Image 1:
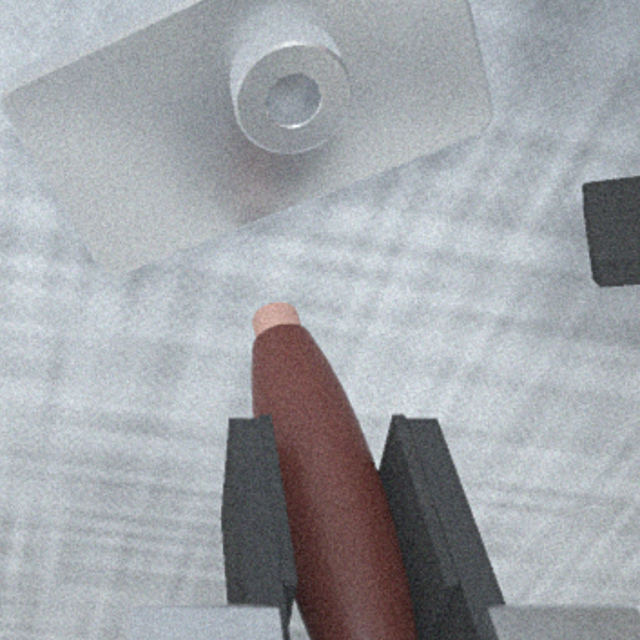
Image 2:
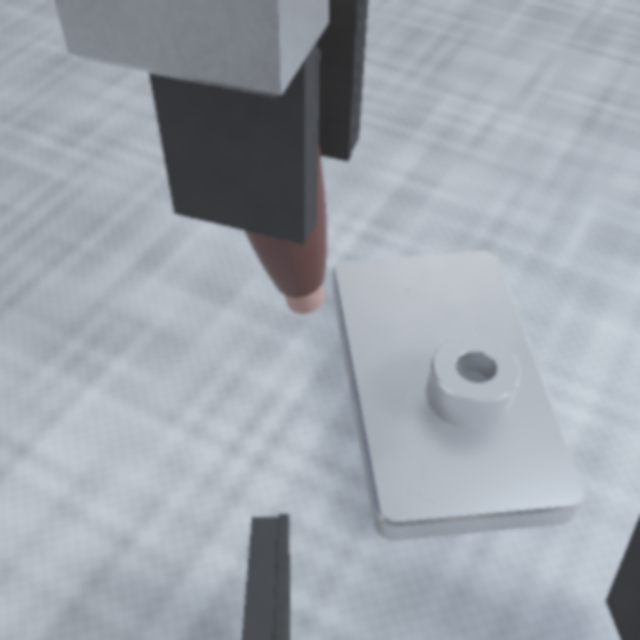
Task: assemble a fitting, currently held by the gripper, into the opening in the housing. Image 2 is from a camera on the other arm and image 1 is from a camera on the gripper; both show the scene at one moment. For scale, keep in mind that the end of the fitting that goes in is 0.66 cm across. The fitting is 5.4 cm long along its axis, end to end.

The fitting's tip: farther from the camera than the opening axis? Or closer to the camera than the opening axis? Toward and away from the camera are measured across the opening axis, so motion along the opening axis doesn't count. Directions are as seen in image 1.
Farther
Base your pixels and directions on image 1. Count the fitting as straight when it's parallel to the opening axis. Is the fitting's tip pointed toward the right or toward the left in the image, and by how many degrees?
Toward the left, 3°
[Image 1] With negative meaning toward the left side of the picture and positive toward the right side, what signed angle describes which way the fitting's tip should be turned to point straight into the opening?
+3°
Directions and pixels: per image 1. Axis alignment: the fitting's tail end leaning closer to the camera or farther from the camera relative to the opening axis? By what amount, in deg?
Farther, 10 deg
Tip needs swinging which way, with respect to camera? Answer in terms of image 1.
Away from the camera.
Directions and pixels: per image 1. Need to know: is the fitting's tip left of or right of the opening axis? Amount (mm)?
Left, 8.8 mm
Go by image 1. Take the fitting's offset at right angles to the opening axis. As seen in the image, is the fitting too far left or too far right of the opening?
Too far left
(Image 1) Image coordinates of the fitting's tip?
[274, 317]
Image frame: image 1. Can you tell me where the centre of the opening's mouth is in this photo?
[293, 100]
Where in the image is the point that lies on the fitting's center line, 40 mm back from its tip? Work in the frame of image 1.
[346, 574]
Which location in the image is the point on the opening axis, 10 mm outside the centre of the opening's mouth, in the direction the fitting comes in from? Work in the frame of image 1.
[304, 136]
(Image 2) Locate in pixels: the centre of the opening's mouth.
[476, 366]
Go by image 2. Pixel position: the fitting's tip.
[305, 299]
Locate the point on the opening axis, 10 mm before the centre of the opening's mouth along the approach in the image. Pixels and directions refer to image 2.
[488, 324]
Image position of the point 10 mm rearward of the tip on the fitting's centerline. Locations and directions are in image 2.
[294, 256]
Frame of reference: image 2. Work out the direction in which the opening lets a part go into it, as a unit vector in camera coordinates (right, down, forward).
[0.00, 0.56, 0.83]
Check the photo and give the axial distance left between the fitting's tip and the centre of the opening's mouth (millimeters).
5.4 mm
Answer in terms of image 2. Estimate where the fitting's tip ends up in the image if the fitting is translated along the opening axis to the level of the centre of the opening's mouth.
[305, 322]
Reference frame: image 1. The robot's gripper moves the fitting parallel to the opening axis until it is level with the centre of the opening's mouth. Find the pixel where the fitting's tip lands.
[270, 295]
